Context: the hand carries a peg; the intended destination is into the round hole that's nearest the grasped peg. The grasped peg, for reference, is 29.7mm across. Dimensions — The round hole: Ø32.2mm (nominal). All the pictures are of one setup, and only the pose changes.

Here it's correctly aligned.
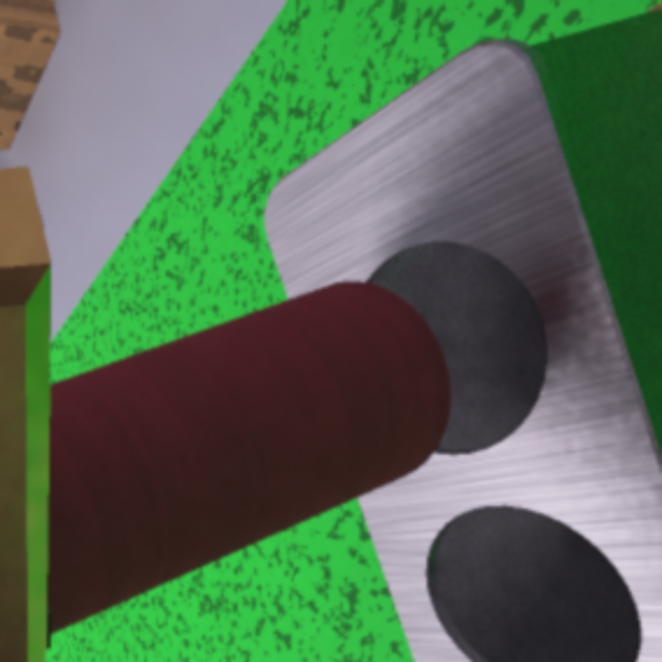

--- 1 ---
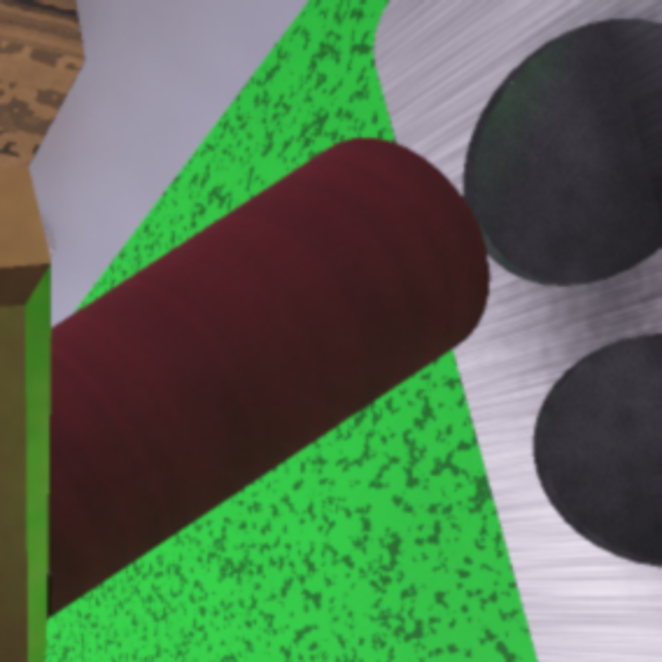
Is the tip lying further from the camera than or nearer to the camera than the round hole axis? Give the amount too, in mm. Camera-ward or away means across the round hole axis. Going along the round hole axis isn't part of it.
2 mm further

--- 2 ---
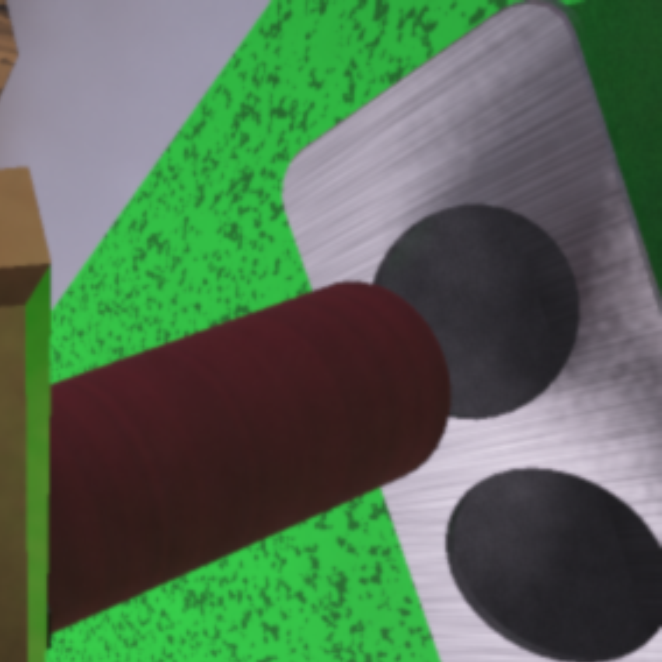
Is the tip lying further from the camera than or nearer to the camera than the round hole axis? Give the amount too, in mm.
2 mm further

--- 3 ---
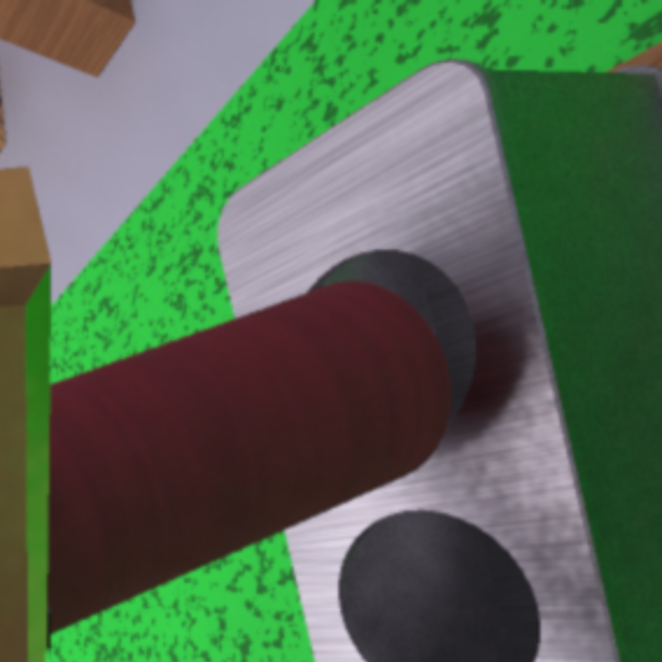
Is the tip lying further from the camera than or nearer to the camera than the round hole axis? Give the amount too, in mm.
6 mm nearer
